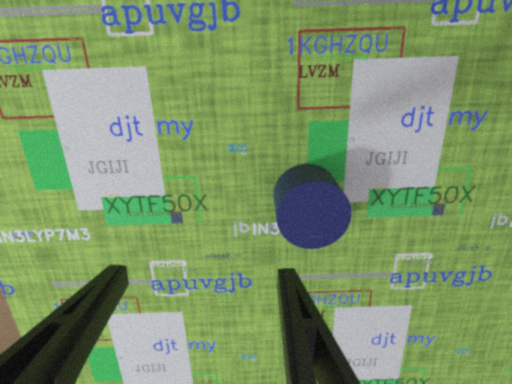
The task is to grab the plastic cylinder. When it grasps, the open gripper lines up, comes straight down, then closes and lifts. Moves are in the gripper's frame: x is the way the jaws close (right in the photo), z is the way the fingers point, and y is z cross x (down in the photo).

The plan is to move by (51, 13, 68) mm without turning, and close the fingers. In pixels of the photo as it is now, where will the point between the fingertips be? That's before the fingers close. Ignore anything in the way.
(313, 221)

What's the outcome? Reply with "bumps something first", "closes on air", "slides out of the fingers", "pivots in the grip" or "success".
closes on air

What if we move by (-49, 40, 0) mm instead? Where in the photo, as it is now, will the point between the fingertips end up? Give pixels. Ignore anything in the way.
(79, 359)

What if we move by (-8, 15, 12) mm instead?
(189, 289)

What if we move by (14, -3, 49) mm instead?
(247, 209)

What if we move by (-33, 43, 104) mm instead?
(178, 233)

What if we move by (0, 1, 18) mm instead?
(209, 250)

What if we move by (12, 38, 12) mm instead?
(239, 334)

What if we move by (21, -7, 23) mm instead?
(262, 227)
